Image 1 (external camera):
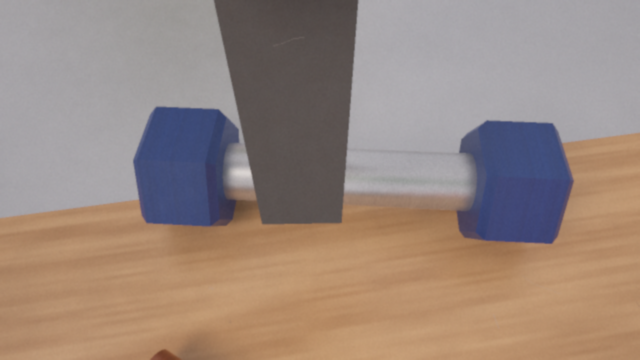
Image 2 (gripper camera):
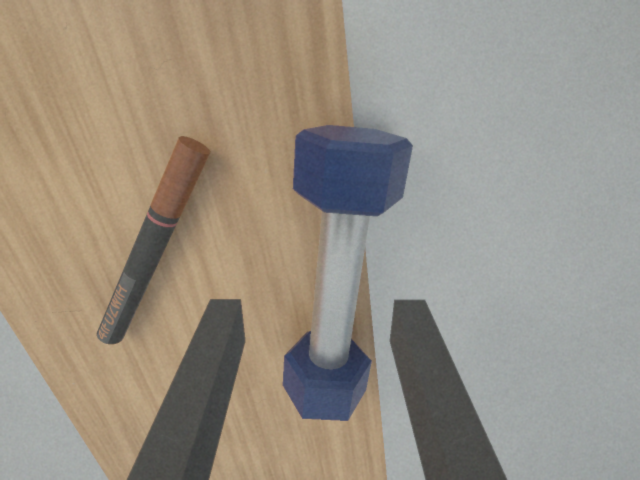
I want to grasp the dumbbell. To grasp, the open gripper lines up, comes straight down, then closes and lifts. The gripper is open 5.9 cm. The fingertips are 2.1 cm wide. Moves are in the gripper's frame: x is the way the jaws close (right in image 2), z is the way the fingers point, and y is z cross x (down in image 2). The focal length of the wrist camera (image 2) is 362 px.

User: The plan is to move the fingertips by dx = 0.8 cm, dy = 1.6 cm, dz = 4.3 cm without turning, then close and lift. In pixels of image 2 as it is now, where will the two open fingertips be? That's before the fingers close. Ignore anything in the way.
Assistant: [277, 291] and [389, 291]

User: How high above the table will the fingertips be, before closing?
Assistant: 3.2 cm

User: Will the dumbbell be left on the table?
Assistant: Yes
